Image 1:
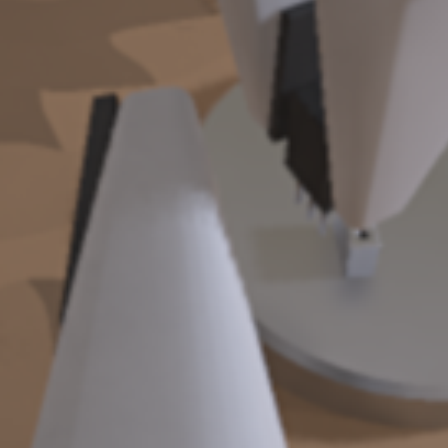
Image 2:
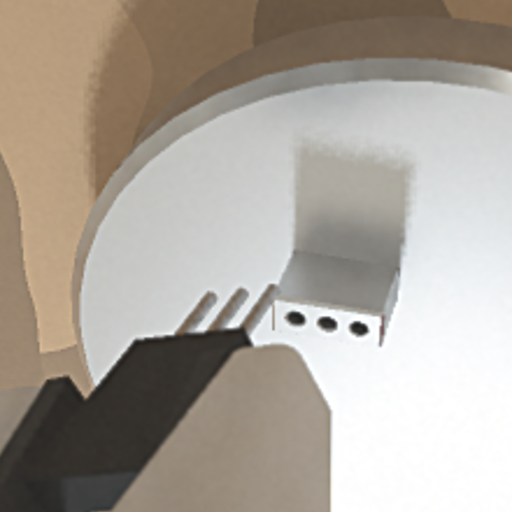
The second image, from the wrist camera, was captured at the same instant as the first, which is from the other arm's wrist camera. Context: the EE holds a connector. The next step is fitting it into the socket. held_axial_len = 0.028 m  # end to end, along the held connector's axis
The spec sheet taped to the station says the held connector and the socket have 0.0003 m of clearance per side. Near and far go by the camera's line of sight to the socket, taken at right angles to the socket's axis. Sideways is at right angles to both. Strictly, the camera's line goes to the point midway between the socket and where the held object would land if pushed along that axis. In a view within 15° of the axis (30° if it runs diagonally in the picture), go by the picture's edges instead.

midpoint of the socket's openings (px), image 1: [359, 219]
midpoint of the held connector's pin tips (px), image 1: [309, 216]
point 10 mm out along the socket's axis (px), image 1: [366, 181]
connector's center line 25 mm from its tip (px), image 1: [324, 123]
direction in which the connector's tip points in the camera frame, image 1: [-0.04, 0.67, 0.74]
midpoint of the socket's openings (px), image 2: [327, 324]
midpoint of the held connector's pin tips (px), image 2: [242, 293]
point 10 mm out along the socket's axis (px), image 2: [303, 385]
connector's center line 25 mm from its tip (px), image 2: [113, 467]
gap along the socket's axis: 9.4 mm
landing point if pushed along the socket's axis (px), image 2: [269, 237]
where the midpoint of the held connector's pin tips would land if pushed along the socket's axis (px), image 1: [304, 251]
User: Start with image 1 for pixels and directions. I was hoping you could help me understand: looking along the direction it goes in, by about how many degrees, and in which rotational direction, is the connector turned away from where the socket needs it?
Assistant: 25° counterclockwise
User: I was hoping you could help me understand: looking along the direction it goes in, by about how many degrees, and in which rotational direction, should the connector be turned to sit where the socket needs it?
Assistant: 25° clockwise
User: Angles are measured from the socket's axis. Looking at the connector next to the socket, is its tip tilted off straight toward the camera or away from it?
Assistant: Its tip is tilted off away from the camera.
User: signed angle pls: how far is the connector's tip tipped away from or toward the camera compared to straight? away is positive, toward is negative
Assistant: +7°
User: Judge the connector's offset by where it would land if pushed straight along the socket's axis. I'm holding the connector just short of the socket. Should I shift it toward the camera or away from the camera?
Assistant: I should shift it away from the camera.
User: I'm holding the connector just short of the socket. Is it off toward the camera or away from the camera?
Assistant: It's off toward the camera.
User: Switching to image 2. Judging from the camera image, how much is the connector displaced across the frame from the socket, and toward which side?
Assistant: 9.2 mm toward the left
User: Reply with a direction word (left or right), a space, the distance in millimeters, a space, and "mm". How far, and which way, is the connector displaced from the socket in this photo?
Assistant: left 9.2 mm
